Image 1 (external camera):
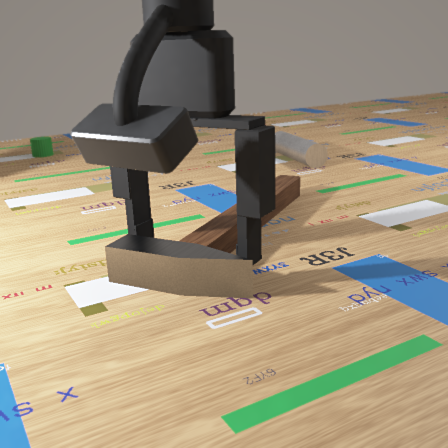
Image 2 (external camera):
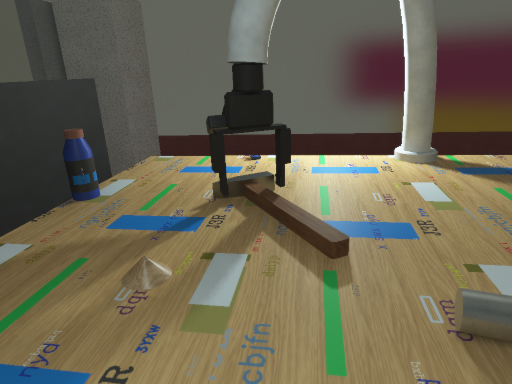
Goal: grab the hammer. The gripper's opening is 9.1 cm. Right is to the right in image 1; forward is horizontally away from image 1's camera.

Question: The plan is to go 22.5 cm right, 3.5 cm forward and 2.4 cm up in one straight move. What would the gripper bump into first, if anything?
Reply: The hammer
